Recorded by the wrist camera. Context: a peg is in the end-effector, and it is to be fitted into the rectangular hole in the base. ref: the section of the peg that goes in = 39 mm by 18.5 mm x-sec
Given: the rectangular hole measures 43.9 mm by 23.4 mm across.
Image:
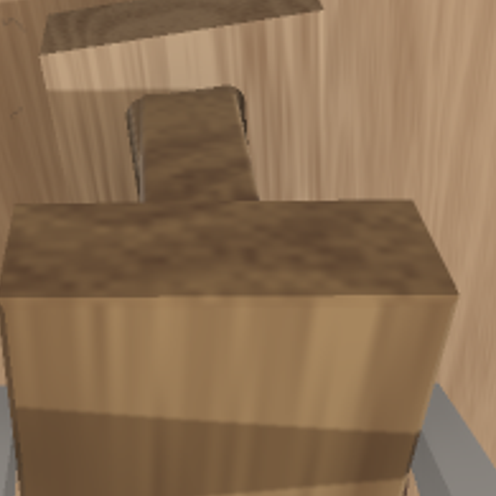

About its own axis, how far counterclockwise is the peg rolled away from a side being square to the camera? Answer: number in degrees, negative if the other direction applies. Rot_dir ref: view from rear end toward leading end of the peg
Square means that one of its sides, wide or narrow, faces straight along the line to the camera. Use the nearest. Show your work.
Across its leading end, its midline runs from (140, 186) to (230, 185)
Square to the camera, that would run from (140, 191) to (230, 180)
So it's rolled about 7° clockwise
So: -7
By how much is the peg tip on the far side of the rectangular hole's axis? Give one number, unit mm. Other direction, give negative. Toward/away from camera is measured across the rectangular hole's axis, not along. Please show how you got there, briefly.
Leading end at (185, 185), rectangular hole at (194, 192)
Gap along the axis ≈ 2.2 mm
Pushed straight in, it lands at (184, 180)
Its miss has a component of 13.3 px toward the camera
Scale that way ≈ 4.33 px/mm
Offset = 13.3 / 4.33 = 3.1 mm
So: -3.1
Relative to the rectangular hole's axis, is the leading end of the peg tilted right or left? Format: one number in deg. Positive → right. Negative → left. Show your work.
Leading end at (185, 185)
50 mm back along its center line: (200, 331)
If it were straight, that would be at (200, 331)
The difference has a component of 0.0 px right
At about 6.16 px/mm, that's 0.0 / 6.16 = 0.0 mm
Its rear end leans asin(0.0 / 50) = 0° that way
So: 0
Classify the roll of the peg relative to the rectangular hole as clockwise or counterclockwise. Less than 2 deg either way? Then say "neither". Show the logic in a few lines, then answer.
Across its leading end, its midline runs from (140, 186) to (230, 185)
Matched to the rectangular hole, that would run from (140, 191) to (230, 179)
So it's rolled about 8° clockwise
So: clockwise
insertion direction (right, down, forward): [0.02, -0.65, 0.76]
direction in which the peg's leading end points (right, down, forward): [0.02, -0.65, 0.76]
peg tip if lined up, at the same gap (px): (194, 198)
